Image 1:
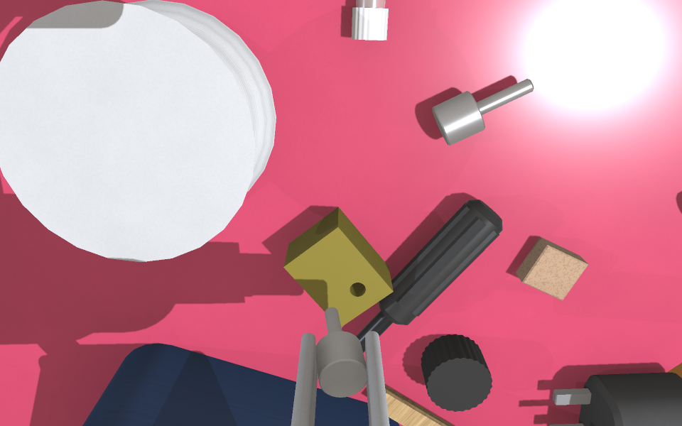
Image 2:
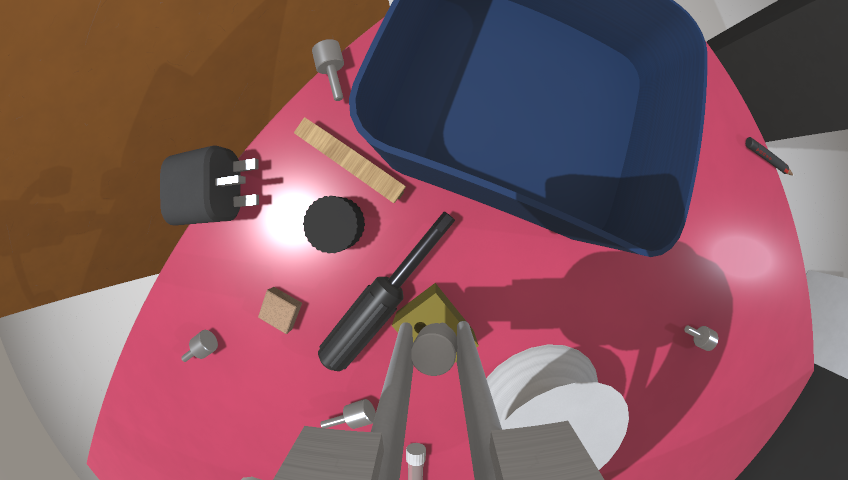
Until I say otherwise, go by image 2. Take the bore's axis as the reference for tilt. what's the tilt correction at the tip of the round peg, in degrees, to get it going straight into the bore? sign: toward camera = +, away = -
+5°
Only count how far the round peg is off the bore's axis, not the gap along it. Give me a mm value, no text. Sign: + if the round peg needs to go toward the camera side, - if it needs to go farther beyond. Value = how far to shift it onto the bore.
-4.3
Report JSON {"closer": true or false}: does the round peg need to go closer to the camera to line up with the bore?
{"closer": false}
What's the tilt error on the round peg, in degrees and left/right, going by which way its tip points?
7° right
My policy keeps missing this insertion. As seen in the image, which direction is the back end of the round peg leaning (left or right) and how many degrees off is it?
Left, 7 degrees
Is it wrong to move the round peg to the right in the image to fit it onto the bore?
Yes
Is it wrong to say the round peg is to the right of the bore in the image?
No
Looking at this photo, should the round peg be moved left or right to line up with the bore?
It should be moved left.
